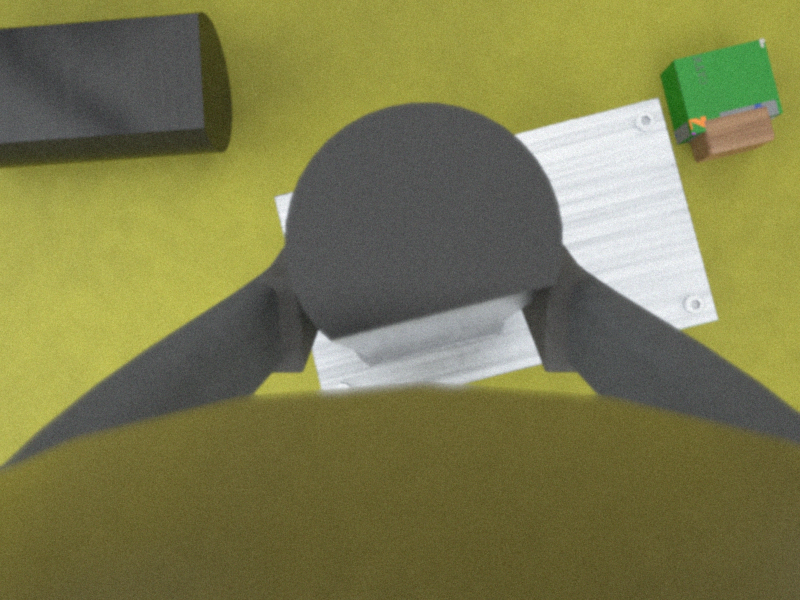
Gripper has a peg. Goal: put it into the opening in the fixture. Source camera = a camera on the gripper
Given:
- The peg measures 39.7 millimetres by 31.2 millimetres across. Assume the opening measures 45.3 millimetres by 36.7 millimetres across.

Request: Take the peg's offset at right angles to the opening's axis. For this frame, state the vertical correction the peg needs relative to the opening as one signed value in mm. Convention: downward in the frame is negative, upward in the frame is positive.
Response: +1 mm
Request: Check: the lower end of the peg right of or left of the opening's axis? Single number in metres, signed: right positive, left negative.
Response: 0.000
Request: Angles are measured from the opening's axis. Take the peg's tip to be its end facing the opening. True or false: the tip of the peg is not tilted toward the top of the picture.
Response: True
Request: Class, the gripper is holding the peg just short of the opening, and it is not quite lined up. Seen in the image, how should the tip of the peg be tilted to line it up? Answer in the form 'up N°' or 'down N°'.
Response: up 5°
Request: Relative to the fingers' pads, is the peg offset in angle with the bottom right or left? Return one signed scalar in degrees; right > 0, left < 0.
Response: 0
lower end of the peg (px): [423, 300]
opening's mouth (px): [422, 297]
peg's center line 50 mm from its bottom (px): [423, 270]
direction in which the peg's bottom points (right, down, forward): [0.03, 0.11, 0.99]
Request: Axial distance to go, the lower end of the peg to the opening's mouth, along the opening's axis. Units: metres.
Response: Hard to tell when looking along the axis: about 0.000 to 0.005 m. A look from the side would help.
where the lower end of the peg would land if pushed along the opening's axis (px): [423, 300]
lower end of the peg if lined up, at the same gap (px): [422, 297]
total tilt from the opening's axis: 5°
